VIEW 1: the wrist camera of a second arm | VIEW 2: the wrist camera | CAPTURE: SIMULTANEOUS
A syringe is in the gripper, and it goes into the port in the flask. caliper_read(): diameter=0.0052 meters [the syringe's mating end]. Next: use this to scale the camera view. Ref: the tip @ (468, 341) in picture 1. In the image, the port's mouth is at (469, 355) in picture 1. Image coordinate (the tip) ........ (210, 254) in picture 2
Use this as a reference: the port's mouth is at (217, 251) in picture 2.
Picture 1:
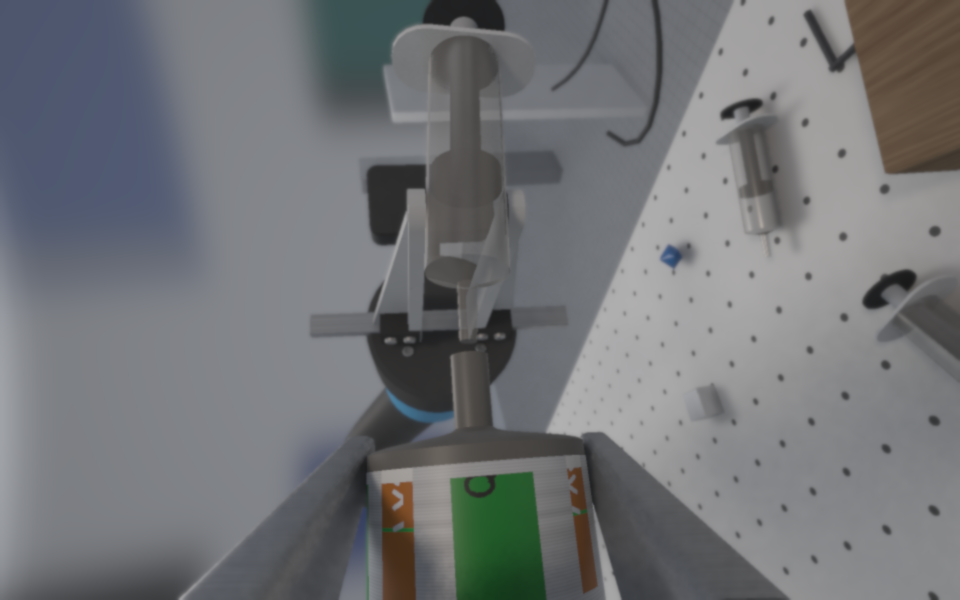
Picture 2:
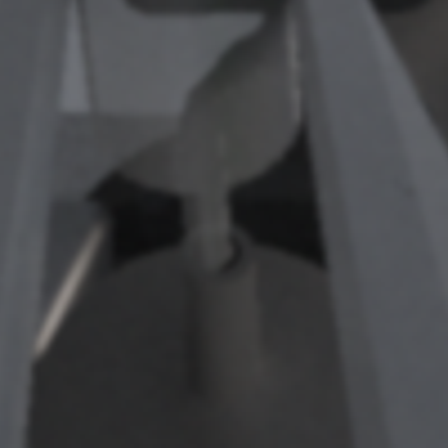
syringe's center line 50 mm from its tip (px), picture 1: (465, 166)
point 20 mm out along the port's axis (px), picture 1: (463, 274)
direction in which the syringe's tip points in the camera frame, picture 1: [0.02, 0.94, -0.35]
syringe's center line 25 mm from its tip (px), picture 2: (189, 51)
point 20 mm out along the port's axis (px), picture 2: (211, 95)
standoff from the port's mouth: 4.7 mm
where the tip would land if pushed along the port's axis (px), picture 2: (212, 291)
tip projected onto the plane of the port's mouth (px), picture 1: (469, 360)
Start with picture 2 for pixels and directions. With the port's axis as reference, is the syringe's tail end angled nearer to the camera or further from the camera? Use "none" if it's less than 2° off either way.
none
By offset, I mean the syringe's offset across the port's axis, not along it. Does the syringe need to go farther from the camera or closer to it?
Farther from the camera, by 5.2 mm.
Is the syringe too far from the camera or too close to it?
Too close to the camera, by 5.2 mm.
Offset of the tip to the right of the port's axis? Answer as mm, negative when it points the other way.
-0.7
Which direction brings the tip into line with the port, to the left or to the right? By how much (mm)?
right, 0.7 mm
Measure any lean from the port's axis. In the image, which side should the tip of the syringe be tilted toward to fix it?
Left
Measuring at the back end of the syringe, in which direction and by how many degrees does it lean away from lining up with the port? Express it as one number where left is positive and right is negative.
+3°
